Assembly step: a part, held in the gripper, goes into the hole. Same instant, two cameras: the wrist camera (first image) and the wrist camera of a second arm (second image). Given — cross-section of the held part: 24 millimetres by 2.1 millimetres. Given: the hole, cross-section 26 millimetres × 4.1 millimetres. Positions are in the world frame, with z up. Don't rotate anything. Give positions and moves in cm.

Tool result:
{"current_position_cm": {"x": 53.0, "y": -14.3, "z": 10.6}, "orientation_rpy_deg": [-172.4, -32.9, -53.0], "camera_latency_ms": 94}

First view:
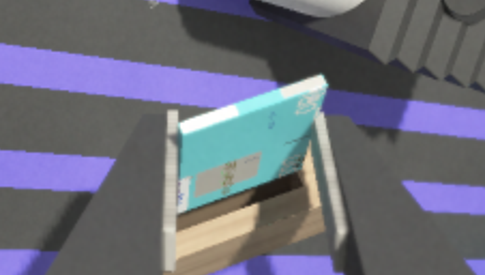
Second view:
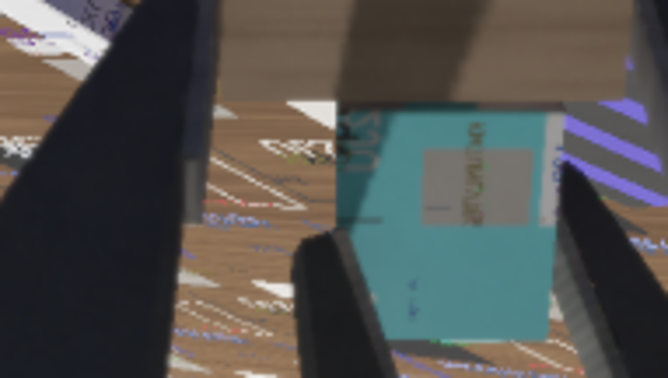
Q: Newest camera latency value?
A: 94 ms
